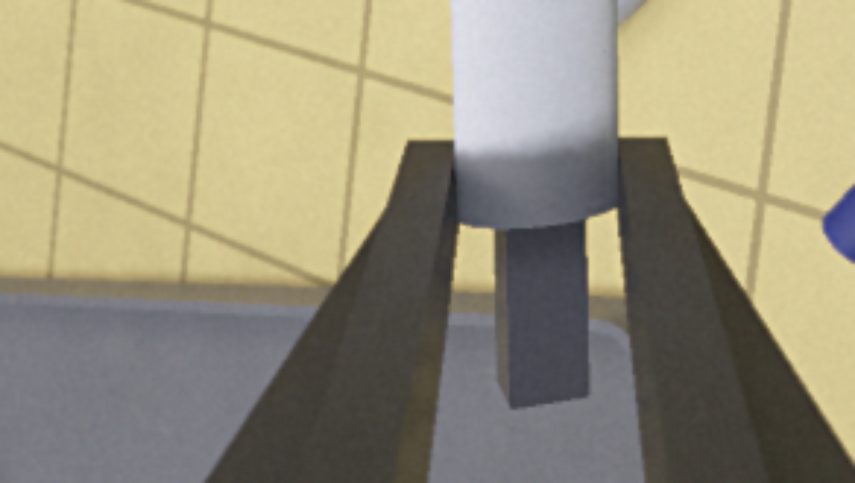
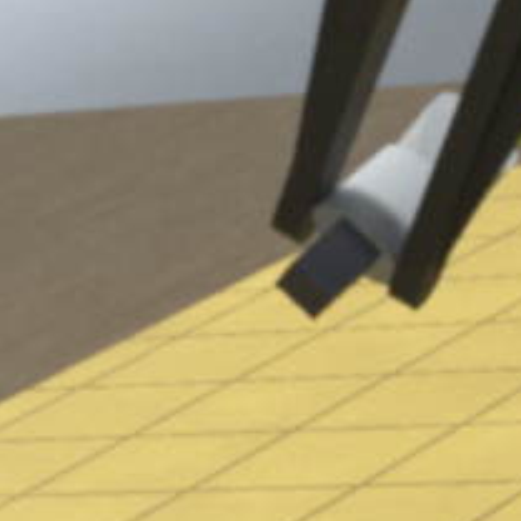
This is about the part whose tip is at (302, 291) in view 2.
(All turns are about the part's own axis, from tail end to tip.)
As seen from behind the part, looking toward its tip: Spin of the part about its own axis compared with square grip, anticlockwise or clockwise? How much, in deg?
Anticlockwise, 16 degrees
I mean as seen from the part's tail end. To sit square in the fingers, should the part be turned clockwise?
Yes
